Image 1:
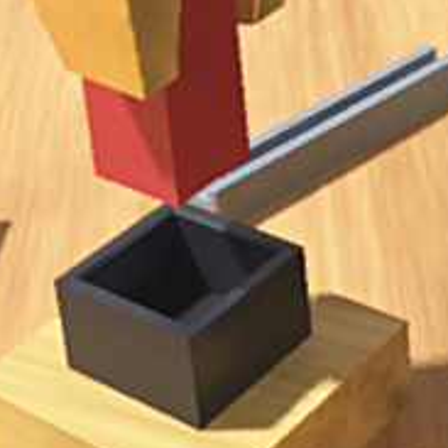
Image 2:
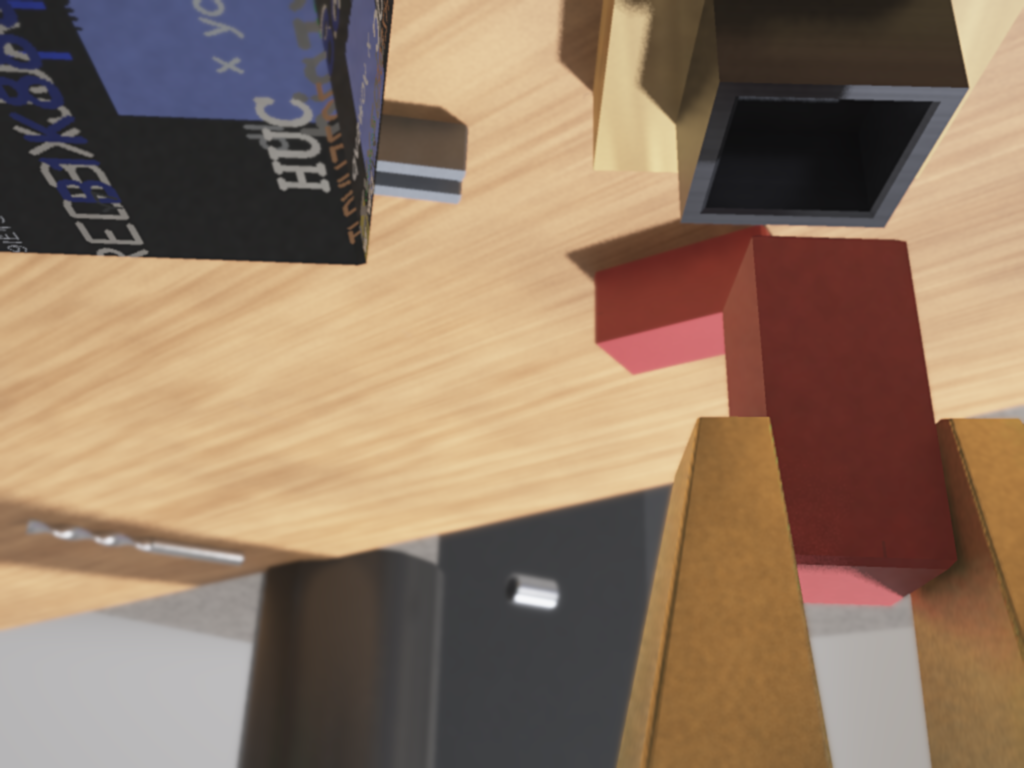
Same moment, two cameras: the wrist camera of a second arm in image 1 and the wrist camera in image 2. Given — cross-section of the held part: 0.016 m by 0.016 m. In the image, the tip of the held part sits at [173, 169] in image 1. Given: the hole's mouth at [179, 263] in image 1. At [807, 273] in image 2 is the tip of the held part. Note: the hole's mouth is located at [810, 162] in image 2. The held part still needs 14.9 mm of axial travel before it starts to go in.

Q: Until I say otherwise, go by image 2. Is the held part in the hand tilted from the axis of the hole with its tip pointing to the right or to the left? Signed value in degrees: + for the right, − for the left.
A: 0

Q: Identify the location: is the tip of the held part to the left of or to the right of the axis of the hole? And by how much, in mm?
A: Left, 2 mm

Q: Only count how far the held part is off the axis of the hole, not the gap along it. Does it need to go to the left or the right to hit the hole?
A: right
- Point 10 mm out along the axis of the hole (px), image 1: [172, 204]
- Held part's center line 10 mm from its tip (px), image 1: [166, 108]
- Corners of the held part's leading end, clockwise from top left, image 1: [102, 178], [169, 134], [244, 160], [178, 207]
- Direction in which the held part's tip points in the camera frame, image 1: [0.09, 0.92, 0.38]
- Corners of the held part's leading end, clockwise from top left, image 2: [756, 235], [896, 239], [853, 308], [728, 304]
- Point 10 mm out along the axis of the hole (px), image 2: [818, 234]
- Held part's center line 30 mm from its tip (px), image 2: [835, 535]
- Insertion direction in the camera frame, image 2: [0.03, -0.91, 0.42]
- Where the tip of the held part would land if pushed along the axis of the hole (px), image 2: [795, 164]
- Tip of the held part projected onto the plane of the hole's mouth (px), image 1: [184, 256]
